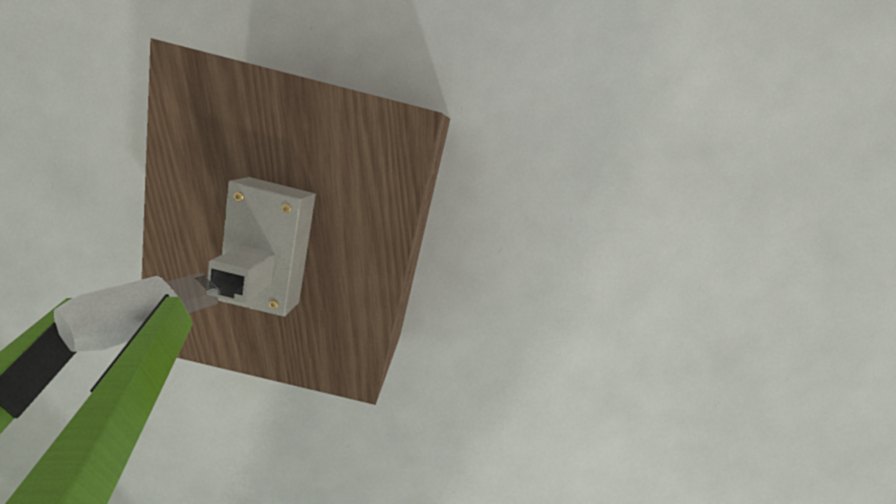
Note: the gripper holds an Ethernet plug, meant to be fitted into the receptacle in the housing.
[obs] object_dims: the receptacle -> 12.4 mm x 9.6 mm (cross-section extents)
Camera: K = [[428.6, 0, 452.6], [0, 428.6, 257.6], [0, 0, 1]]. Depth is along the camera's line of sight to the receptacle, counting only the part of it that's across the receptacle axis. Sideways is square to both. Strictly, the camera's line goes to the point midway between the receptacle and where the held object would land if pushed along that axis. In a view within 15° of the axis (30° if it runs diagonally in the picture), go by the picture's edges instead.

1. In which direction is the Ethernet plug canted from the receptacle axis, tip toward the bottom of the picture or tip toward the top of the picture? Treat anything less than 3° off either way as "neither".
down
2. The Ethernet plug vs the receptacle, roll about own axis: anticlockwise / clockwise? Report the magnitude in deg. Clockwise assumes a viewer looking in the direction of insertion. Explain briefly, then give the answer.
Across its tip, its midline runs from (202, 278) to (219, 297)
Matched to the receptacle, that would run from (201, 281) to (219, 294)
So it's rolled about 13° clockwise
So: 13° clockwise
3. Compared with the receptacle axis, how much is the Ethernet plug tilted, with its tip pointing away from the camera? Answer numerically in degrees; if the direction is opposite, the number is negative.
-26
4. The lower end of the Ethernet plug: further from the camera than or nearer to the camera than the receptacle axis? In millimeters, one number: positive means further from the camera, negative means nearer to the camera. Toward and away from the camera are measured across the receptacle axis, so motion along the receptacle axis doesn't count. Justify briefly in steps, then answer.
Tip at (210, 287), receptacle at (227, 282)
Gap along the axis ≈ 11.0 mm
Pushed straight in, it lands at (226, 278)
Its miss has a component of 1.7 px nearer to the camera
Scale that way ≈ 2.23 px/mm
Offset = 1.7 / 2.23 = 0.8 mm
So: -0.8
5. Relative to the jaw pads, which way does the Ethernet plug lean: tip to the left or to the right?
right
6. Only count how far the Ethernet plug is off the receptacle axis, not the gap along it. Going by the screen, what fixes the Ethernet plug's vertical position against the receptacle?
Bring it lower
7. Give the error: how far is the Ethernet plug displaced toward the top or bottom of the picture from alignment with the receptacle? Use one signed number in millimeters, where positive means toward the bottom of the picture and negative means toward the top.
-1.4 mm
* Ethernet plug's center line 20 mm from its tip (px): (152, 304)
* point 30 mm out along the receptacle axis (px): (178, 311)
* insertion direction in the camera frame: [0.04, -0.28, 0.96]
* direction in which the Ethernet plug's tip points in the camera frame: [0.54, -0.23, 0.81]
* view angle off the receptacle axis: 36°
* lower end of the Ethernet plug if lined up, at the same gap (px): (211, 291)
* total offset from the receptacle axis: 1.6 mm
